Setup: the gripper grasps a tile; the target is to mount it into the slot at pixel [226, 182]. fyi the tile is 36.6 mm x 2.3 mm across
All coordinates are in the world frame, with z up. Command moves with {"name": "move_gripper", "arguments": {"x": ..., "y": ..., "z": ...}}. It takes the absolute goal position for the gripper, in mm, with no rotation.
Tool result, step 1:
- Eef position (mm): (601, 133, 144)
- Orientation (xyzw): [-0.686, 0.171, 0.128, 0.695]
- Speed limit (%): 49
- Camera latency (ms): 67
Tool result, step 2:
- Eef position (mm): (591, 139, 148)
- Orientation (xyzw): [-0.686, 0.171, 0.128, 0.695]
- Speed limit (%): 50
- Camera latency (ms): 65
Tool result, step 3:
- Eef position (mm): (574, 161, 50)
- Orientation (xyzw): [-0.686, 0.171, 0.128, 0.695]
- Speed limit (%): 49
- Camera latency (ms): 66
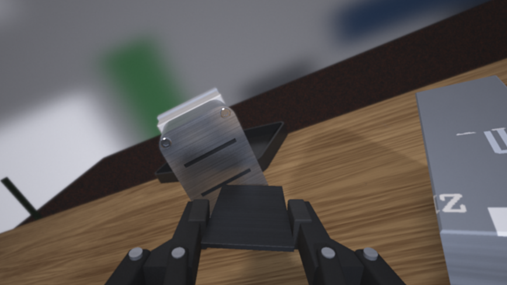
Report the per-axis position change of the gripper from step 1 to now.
(-27, 28, -94)
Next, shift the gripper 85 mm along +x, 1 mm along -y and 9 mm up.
{"name": "move_gripper", "arguments": {"x": 659, "y": 160, "z": 59}}
